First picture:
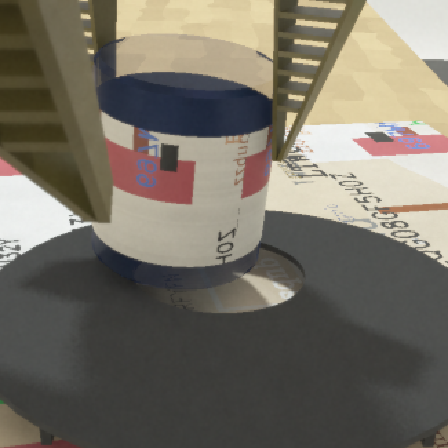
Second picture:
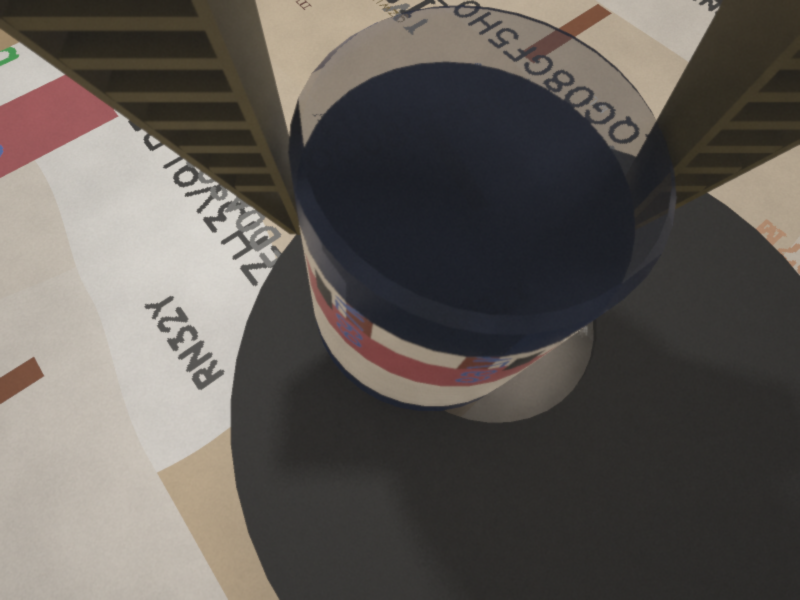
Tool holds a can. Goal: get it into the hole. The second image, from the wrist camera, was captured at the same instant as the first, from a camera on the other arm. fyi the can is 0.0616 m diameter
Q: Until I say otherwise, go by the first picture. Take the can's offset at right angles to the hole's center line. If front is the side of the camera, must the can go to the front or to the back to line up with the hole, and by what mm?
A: To the front, 9.8 mm.
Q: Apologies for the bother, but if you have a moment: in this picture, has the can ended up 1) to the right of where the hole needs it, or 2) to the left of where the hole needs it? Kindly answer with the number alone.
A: 2
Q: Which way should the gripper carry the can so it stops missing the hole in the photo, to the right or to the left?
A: It should carry it to the right.
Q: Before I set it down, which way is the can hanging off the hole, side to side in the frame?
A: Left
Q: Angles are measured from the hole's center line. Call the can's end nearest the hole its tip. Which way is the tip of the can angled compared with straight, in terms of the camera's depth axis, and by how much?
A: Away from the camera, 5°
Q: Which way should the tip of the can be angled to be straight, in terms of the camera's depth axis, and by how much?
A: Toward the camera, 5°
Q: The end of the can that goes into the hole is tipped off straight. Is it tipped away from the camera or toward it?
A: away
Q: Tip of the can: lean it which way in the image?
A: Right
